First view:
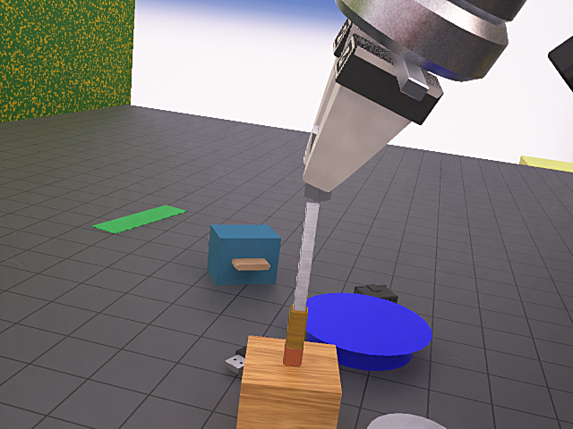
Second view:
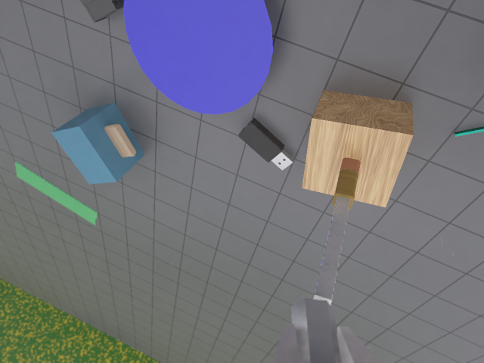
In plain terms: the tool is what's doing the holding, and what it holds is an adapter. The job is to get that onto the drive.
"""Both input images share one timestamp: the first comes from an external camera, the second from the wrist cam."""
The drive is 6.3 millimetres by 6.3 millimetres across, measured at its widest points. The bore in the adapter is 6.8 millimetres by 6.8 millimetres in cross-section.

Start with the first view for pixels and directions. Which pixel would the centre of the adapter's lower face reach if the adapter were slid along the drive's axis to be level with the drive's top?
[316, 203]
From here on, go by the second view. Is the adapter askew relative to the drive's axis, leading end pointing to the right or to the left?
Left
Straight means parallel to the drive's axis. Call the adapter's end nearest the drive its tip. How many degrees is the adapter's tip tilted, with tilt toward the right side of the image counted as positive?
-17°
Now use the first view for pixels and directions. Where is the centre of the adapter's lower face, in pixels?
[317, 194]
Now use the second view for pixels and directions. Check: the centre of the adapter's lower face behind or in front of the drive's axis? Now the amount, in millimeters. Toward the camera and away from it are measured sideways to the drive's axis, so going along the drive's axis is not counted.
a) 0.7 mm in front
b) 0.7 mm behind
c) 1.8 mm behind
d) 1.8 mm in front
d
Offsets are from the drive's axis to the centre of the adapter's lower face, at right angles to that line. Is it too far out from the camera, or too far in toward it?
Too far in toward the camera, 1.8 mm.
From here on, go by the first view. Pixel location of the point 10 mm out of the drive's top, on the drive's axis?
[315, 185]
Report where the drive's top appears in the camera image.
[313, 204]
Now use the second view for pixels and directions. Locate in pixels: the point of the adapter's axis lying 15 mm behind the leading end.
[316, 351]
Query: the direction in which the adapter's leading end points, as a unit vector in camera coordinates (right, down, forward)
[0.07, -0.66, 0.75]
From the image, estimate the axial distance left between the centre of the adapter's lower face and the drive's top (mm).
4.7 mm
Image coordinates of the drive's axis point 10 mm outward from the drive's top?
[316, 326]
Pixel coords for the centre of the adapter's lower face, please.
[312, 308]
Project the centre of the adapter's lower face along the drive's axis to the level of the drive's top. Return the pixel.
[314, 296]
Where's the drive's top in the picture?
[322, 301]
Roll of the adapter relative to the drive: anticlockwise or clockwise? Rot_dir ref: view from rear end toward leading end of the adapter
Anticlockwise
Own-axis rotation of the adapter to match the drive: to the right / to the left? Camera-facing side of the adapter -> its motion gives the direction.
Right
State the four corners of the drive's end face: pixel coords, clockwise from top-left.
[314, 294], [332, 300], [329, 309], [312, 303]
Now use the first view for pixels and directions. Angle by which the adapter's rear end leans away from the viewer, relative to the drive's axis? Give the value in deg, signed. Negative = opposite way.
-17
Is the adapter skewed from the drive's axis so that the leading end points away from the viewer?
Yes
